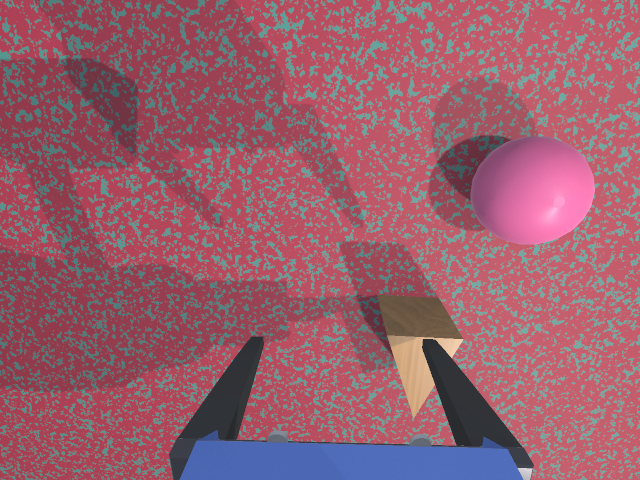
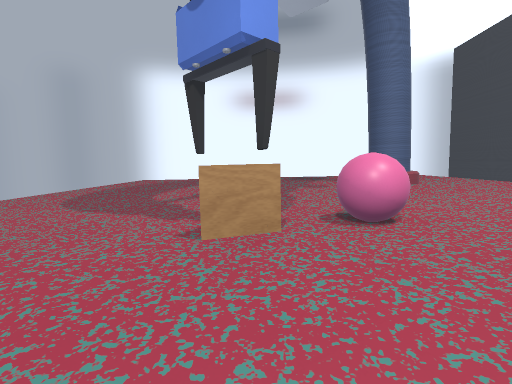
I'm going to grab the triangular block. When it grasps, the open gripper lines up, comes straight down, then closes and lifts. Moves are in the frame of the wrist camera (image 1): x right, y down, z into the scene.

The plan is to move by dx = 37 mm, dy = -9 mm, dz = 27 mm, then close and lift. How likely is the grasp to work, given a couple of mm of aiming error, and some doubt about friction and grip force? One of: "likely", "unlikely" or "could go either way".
could go either way

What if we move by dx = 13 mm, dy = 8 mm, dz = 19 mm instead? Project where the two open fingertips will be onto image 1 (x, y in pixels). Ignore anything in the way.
(297, 346) and (438, 348)

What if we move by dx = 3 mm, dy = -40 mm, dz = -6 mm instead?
(268, 242) and (434, 243)

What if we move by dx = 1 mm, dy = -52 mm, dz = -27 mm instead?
(255, 206) and (449, 207)

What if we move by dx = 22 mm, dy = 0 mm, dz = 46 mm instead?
(318, 316) and (440, 318)

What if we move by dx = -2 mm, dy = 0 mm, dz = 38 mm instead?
(271, 320) and (398, 322)

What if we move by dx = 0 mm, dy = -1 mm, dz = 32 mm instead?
(273, 320) and (404, 322)

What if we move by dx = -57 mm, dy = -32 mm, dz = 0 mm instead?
(123, 262) and (280, 264)
